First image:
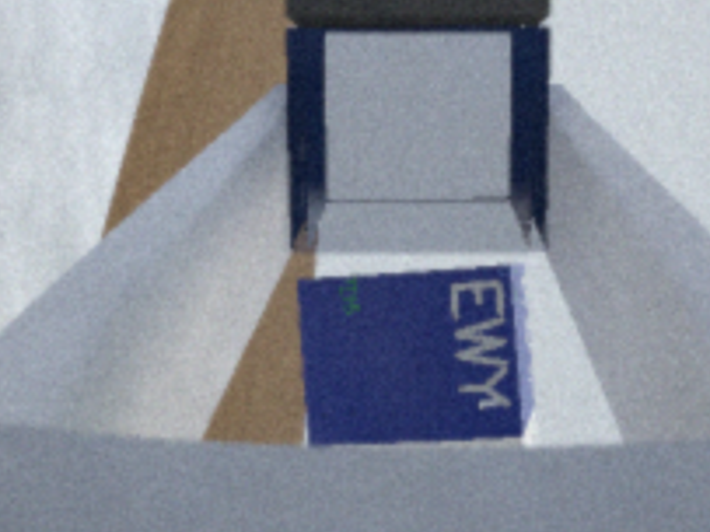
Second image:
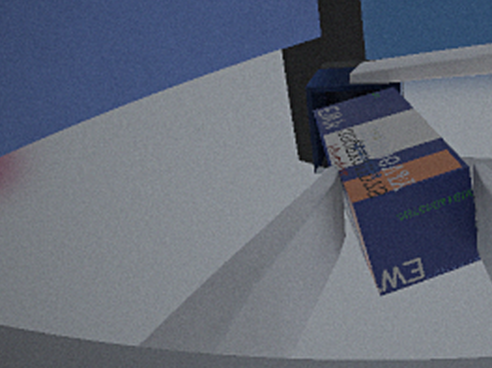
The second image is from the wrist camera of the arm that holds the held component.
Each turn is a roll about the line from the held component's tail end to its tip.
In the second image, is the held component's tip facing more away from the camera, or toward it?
Away
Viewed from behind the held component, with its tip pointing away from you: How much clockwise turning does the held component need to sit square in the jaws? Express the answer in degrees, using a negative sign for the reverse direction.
10
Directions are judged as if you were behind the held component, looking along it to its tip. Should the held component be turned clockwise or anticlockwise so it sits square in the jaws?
Clockwise
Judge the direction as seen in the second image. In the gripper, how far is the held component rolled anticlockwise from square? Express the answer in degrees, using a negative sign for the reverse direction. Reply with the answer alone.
10
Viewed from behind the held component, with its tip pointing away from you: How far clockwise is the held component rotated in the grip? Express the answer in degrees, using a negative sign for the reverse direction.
-10
